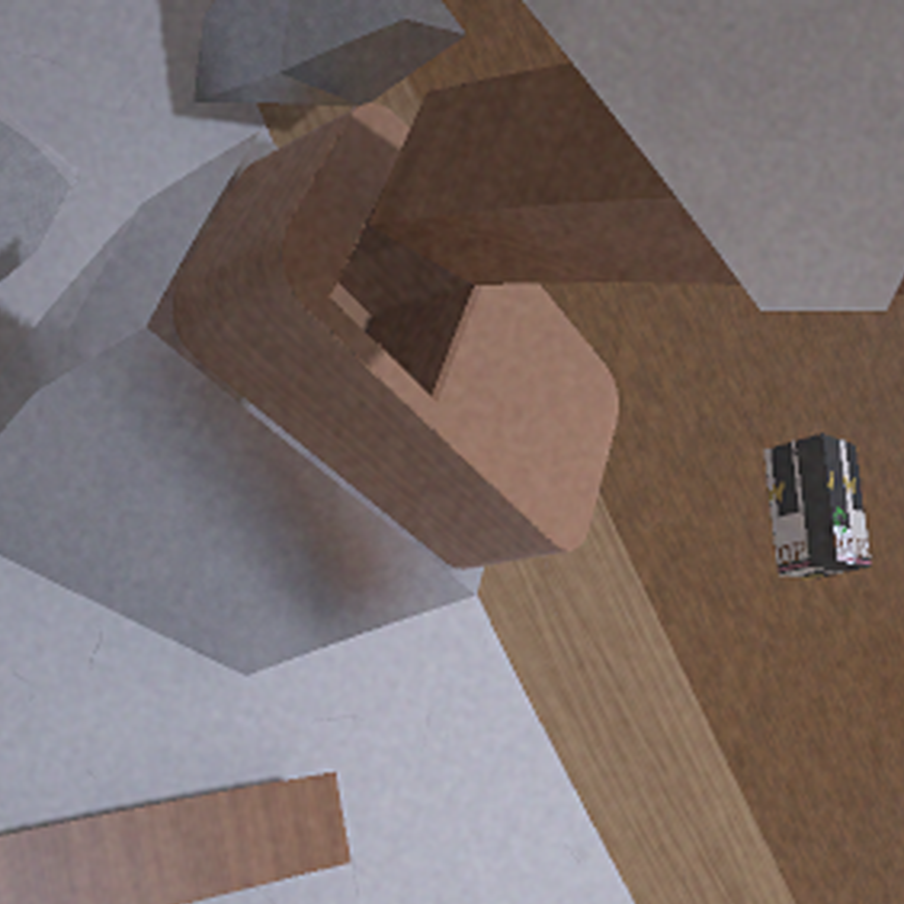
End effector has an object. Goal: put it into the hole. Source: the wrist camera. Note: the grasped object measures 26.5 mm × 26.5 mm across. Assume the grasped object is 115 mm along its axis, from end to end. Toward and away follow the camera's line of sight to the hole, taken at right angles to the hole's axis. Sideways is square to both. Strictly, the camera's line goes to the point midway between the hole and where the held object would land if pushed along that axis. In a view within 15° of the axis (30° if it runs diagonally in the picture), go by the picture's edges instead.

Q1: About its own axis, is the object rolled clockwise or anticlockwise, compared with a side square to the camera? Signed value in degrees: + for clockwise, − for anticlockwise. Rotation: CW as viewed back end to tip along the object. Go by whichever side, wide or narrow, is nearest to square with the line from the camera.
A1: 33

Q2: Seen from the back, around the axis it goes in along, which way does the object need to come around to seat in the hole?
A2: Clockwise

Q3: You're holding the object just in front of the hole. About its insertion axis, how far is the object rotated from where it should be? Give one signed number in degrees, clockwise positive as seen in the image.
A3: -16°

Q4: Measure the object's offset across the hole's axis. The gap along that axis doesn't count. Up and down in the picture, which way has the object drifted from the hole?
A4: Up

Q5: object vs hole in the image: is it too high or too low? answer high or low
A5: high

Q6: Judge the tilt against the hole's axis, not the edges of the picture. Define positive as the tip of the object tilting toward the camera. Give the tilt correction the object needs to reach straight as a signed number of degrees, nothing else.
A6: 16

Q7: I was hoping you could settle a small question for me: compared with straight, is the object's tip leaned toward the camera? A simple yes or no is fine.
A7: No

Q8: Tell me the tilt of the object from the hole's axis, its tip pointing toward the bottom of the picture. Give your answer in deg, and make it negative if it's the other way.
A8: -10

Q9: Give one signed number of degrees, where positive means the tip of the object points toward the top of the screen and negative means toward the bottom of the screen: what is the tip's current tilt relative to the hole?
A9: 10

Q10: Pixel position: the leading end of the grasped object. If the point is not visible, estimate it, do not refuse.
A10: (447, 190)

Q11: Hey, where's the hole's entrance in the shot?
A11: (412, 287)

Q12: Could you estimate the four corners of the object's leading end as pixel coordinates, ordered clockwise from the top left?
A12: (425, 99), (516, 163), (470, 279), (371, 222)

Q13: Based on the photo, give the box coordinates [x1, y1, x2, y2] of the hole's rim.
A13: [334, 182, 479, 395]

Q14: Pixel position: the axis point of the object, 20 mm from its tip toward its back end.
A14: (525, 181)

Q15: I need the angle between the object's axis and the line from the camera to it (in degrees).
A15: 40

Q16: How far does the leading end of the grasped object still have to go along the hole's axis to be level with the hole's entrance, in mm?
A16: 12.9 mm

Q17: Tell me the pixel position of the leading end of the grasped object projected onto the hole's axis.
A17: (466, 267)

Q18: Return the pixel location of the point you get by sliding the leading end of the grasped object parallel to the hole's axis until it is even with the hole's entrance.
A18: (393, 212)
